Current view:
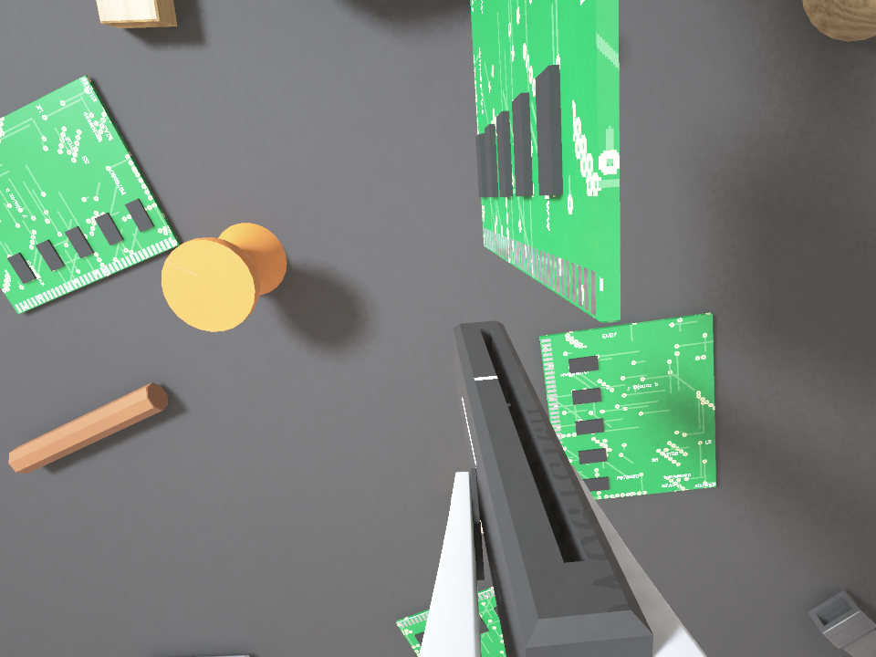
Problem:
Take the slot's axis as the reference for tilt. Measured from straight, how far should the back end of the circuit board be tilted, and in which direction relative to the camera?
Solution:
7°, toward the camera

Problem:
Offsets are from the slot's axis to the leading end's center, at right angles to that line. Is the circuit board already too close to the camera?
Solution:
Yes

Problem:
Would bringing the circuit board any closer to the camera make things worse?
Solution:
Yes

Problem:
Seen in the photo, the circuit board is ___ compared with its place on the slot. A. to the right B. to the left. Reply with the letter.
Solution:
A

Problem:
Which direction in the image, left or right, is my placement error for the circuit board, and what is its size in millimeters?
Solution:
Right, 2 mm

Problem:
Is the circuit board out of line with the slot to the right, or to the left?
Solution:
right
